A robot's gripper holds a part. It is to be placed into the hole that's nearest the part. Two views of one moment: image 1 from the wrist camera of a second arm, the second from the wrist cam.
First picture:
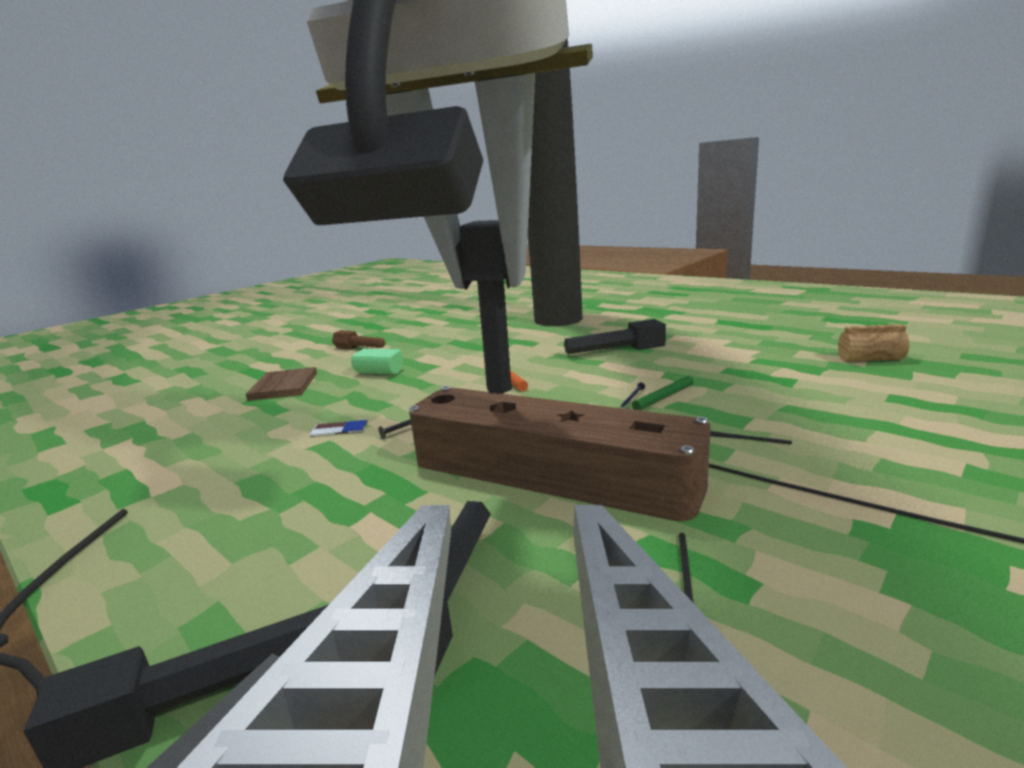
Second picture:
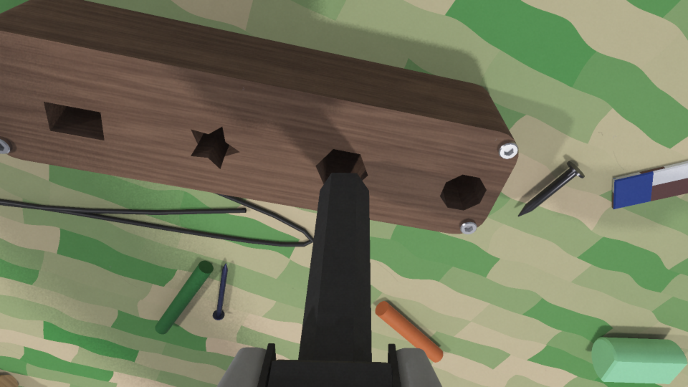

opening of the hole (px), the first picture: [502, 407]
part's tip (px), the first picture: [499, 389]
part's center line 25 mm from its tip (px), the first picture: [496, 349]
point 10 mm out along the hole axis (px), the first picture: [501, 392]
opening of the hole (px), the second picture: [342, 170]
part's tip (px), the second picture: [344, 190]
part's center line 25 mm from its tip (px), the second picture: [341, 244]
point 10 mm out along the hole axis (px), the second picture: [341, 188]
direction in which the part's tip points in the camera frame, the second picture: [0.04, -0.61, 0.79]
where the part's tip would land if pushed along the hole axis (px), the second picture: [345, 169]
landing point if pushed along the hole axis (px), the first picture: [500, 407]
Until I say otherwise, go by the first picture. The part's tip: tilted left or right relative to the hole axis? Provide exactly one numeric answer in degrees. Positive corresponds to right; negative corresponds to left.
-0.9
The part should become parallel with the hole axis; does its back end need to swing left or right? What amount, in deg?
0.9° left
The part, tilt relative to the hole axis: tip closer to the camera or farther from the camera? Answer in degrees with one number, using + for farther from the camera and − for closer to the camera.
0.3
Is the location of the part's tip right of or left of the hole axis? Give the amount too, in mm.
1 mm left
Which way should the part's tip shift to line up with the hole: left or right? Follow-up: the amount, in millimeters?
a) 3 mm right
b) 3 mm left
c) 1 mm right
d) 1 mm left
c
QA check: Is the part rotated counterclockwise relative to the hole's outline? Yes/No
Yes
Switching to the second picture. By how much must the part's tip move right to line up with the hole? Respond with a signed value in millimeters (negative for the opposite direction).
-1
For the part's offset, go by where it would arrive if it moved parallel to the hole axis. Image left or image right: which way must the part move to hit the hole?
Image left
